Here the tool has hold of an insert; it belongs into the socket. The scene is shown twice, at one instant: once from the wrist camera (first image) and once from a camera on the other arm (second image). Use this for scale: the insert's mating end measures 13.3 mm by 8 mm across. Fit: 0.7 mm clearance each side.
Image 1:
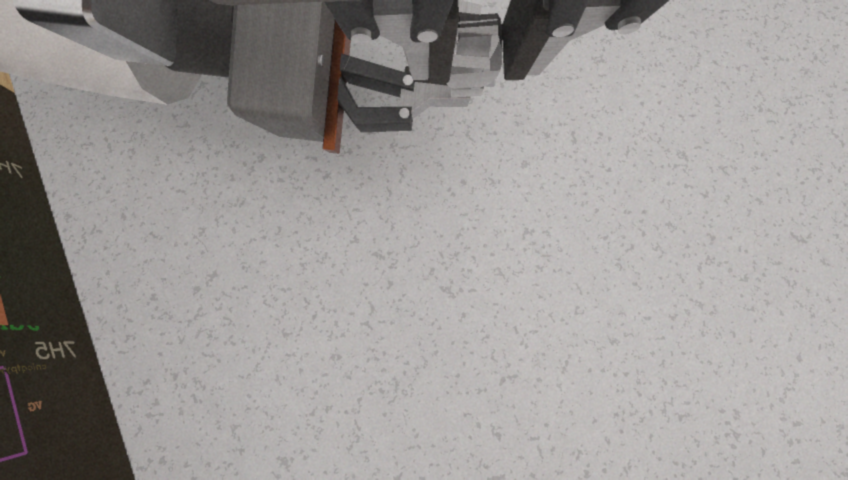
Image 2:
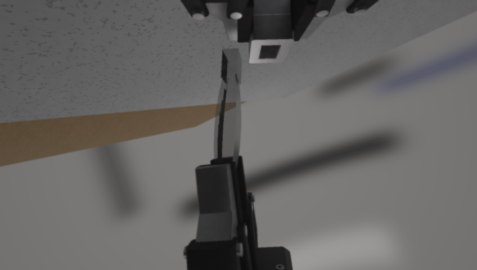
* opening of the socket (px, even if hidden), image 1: (473, 44)
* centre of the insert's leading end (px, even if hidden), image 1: (465, 87)
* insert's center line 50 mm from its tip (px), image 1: (473, 50)
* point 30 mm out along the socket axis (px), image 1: (475, 8)
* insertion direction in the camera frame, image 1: [0.11, -0.07, 0.99]
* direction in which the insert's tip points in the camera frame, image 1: [0.06, -0.16, 0.99]
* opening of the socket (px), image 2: (269, 52)
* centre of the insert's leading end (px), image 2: (232, 53)
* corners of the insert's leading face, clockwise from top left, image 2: (222, 48), (238, 48), (241, 58), (228, 58)
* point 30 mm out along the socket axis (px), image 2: (271, 108)
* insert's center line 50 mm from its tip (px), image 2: (227, 149)
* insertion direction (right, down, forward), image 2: [-0.03, -0.99, 0.10]
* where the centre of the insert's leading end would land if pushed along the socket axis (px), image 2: (232, 52)
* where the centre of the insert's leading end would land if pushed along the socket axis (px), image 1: (465, 88)

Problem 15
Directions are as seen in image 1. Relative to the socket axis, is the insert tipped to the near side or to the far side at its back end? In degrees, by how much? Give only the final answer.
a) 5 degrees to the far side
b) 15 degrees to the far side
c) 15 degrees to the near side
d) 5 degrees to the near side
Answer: d

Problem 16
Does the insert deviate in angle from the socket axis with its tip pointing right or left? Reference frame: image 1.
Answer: left

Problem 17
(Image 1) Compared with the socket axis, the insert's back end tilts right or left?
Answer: right

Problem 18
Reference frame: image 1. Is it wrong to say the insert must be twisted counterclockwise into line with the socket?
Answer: Yes

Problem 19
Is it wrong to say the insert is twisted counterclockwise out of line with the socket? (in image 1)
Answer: No

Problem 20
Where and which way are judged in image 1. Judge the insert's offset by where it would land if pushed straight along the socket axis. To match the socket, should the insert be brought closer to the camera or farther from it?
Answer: Farther

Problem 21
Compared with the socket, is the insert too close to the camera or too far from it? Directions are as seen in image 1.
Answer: Too close

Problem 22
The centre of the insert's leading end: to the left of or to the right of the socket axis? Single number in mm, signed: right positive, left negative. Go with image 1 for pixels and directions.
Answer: -3.0

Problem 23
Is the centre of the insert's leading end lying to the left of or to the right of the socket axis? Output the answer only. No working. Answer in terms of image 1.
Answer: left
